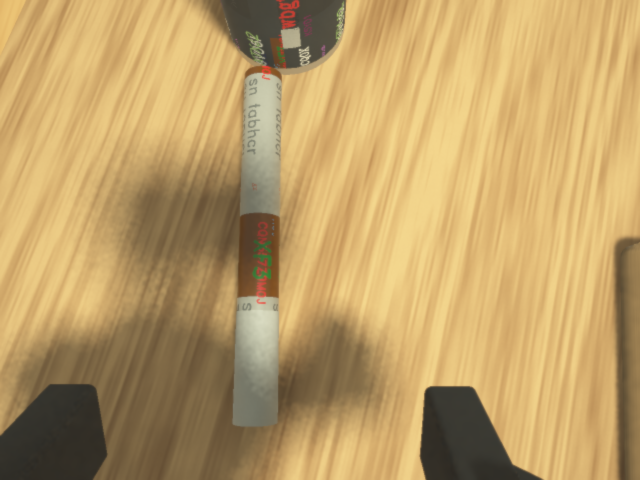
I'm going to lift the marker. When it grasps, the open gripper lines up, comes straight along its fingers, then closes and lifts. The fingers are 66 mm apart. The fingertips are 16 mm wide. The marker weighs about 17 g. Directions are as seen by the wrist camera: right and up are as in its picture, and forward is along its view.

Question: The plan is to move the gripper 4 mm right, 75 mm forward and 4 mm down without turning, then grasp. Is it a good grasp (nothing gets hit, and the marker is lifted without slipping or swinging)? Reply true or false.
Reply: true
